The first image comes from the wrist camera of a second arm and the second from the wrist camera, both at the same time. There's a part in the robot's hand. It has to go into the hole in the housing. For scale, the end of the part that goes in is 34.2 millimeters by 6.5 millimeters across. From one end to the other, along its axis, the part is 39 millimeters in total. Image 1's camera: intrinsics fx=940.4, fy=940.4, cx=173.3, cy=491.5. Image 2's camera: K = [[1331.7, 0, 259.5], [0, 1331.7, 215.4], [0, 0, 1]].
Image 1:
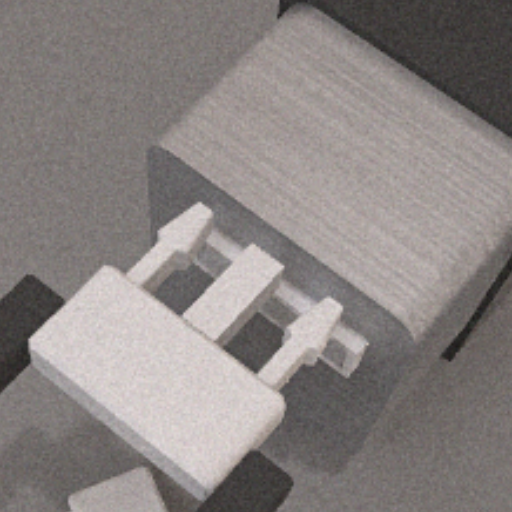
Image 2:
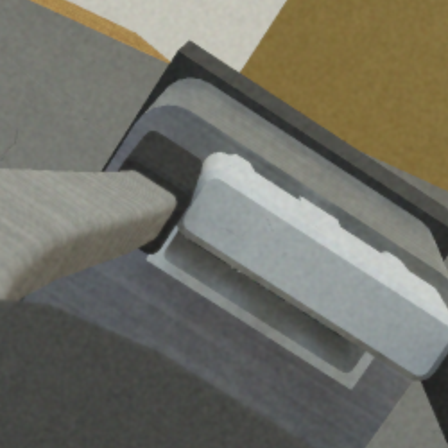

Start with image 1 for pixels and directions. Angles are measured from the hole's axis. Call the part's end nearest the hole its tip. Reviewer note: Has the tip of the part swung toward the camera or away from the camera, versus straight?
The tip has swung 3° away from the camera.

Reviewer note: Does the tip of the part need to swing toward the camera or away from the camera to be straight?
The tip needs to swing 3° toward the camera.

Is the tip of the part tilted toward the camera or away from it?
away

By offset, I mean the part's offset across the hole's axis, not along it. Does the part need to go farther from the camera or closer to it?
Farther from the camera, by 12.3 mm.

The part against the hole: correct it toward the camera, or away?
away

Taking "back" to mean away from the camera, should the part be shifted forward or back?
back
